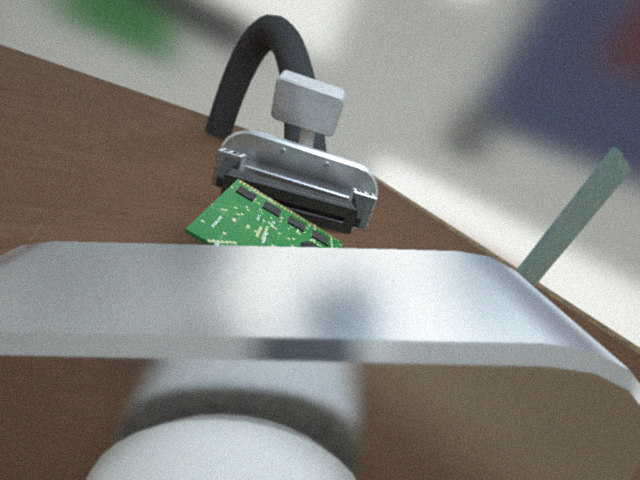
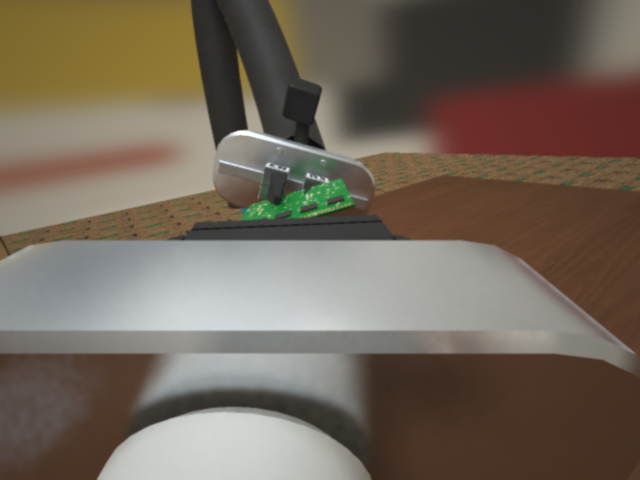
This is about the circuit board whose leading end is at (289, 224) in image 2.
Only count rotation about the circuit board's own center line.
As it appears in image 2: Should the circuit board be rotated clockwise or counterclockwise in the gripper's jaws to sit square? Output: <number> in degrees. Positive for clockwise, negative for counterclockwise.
31

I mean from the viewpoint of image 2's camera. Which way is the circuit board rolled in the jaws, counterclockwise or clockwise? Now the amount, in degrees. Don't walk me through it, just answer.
counterclockwise, 31°

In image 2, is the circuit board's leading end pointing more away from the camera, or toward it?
toward
